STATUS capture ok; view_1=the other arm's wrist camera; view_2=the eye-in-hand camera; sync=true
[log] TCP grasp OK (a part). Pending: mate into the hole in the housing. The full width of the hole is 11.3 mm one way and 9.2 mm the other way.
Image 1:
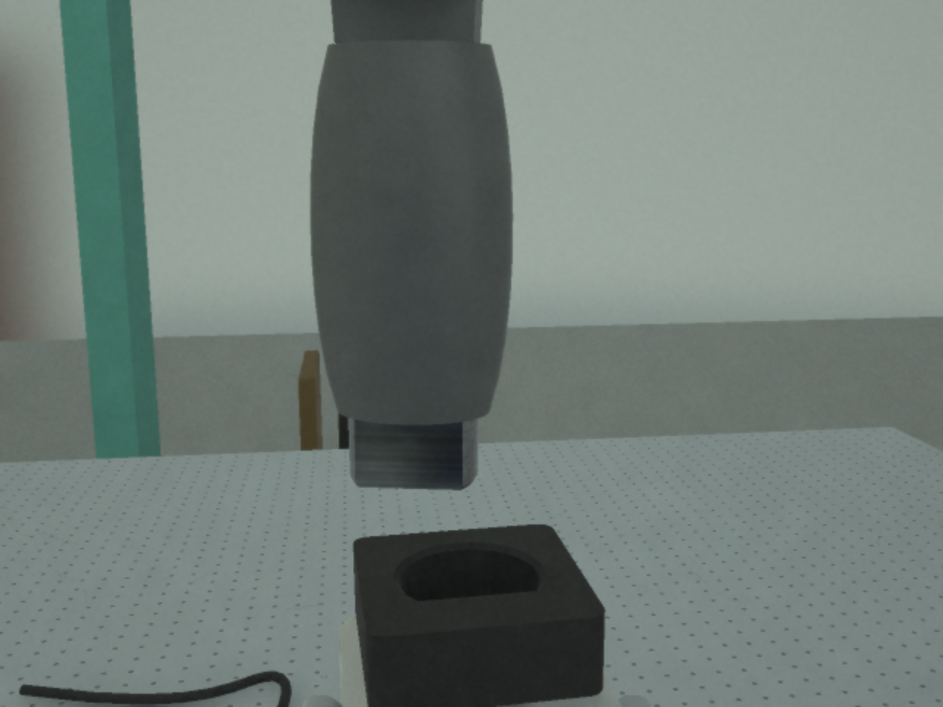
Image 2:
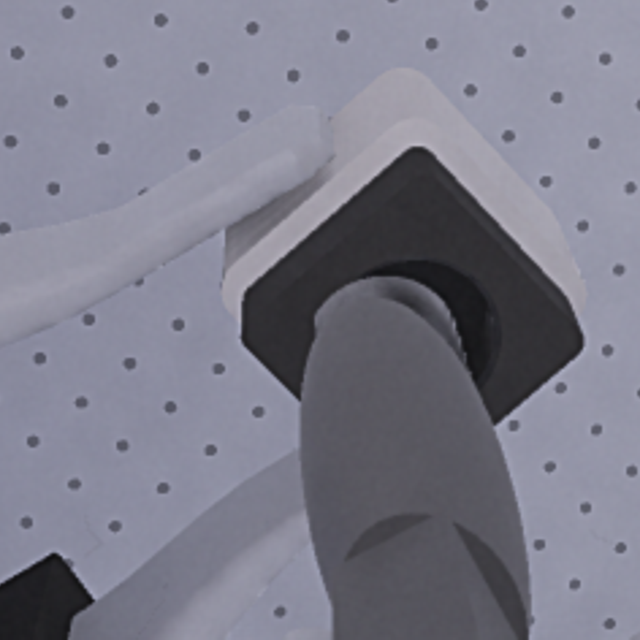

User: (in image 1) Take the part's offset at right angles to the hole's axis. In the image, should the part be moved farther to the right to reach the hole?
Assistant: Yes
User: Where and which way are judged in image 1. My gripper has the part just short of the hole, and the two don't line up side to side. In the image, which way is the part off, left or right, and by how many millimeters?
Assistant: Left, 4 mm
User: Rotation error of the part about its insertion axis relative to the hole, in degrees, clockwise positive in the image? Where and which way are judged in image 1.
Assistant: +15
